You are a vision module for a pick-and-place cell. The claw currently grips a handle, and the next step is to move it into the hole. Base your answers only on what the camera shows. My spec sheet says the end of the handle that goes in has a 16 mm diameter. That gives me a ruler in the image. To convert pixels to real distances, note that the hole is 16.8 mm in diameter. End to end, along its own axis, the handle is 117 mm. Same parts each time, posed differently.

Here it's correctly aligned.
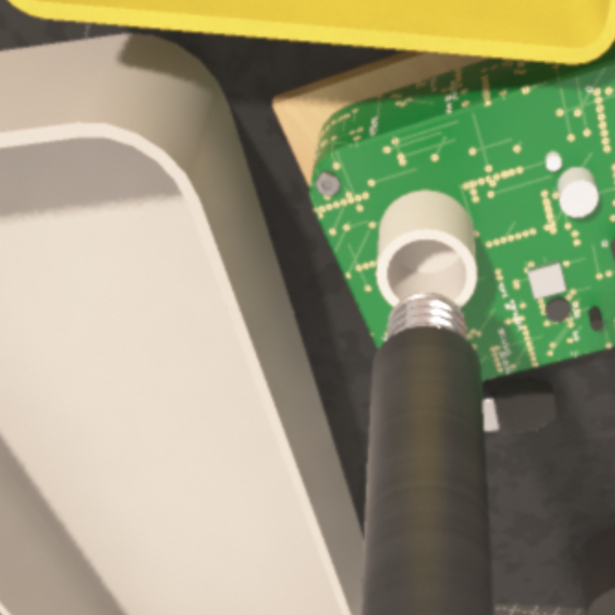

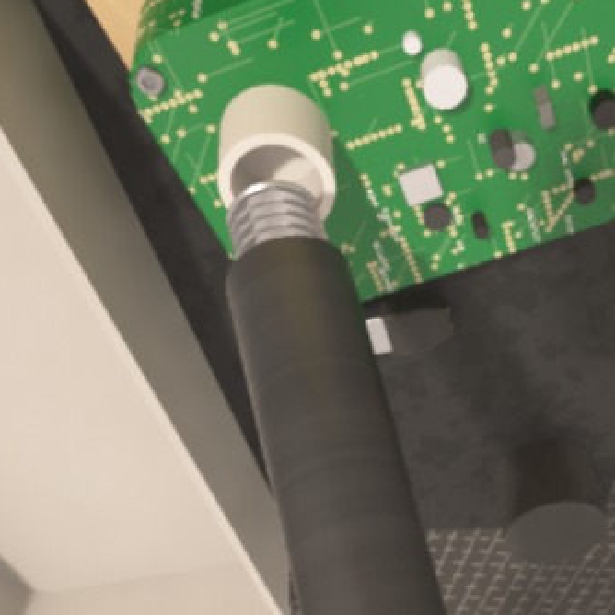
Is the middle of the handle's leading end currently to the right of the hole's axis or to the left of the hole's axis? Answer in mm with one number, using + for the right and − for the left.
-1
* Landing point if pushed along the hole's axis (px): (272, 160)

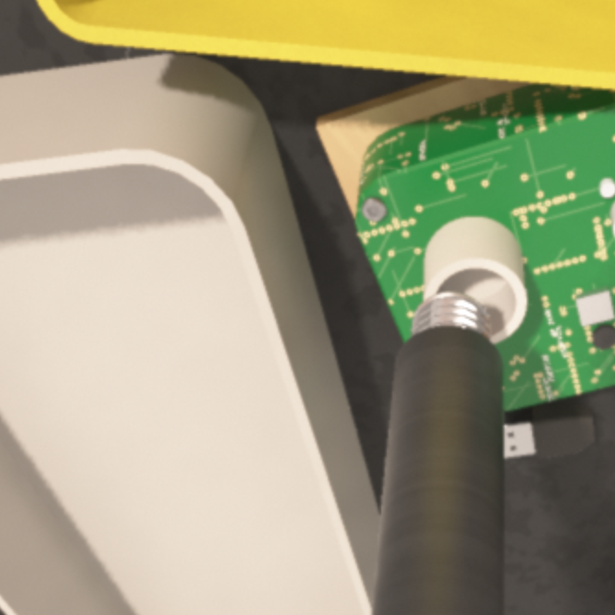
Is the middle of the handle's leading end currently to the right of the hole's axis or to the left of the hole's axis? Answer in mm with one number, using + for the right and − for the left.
-5
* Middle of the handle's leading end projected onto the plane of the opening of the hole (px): (451, 302)

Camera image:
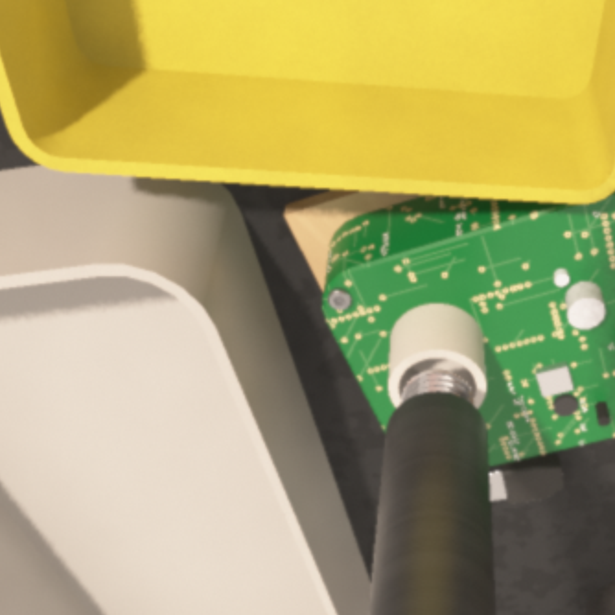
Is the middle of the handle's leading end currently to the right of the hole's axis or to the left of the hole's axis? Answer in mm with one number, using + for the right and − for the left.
0
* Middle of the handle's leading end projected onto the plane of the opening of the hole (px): (437, 389)

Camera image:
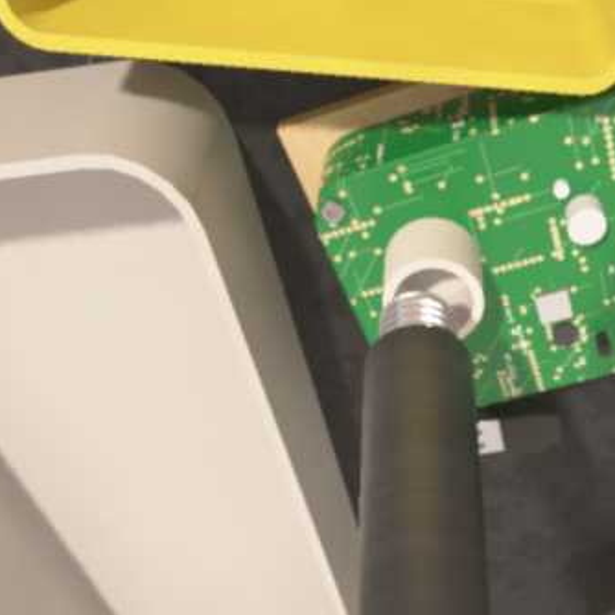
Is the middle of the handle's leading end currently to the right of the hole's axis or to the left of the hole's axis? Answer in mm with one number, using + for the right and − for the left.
-3
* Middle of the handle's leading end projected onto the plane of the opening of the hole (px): (418, 291)
